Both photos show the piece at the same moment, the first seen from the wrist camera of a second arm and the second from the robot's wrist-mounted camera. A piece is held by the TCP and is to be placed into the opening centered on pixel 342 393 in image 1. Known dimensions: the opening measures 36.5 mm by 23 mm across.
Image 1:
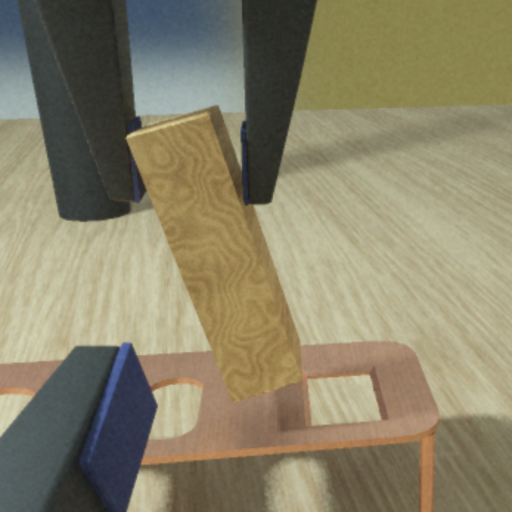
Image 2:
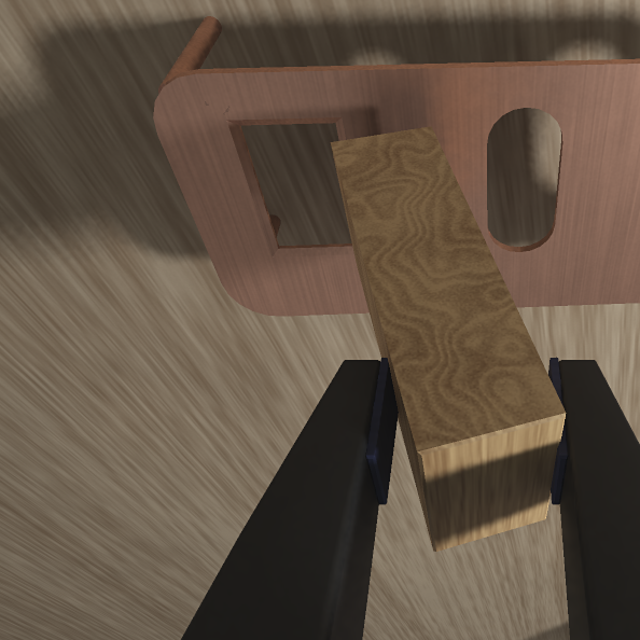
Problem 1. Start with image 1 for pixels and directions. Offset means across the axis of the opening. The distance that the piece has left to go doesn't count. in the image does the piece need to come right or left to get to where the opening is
right
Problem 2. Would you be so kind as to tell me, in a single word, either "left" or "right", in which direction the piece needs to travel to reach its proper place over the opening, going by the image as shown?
right
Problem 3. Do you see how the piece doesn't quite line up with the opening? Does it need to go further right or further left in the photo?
It needs to go further right.
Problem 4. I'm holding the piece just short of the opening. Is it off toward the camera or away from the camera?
It's off toward the camera.
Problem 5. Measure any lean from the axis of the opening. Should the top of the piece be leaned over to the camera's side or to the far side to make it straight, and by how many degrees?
To the camera's side, 3.2 degrees.
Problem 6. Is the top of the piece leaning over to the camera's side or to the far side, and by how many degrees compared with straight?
To the far side, 3.2 degrees.
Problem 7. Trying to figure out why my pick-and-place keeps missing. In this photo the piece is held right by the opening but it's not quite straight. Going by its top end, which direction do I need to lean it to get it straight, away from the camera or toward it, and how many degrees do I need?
Toward the camera, 3.2°
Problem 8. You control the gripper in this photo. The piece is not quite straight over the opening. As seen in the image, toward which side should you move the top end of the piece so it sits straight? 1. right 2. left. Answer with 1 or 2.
1
